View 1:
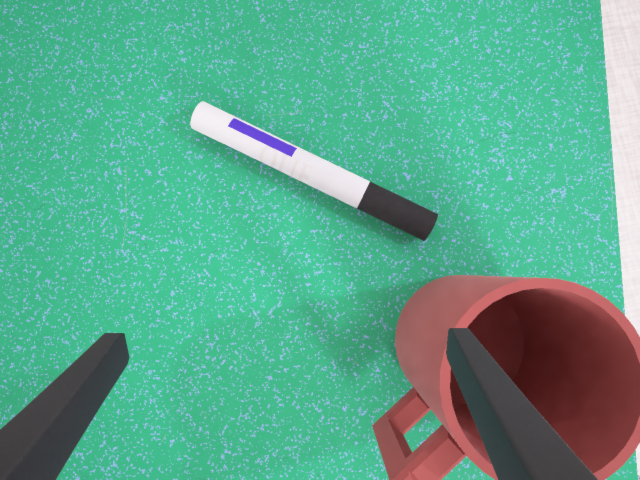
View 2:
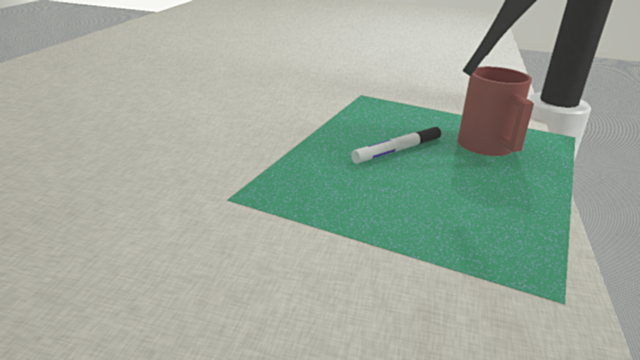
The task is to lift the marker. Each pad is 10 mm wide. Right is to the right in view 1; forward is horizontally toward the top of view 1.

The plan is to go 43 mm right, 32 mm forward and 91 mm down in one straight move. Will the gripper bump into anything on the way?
Yes.
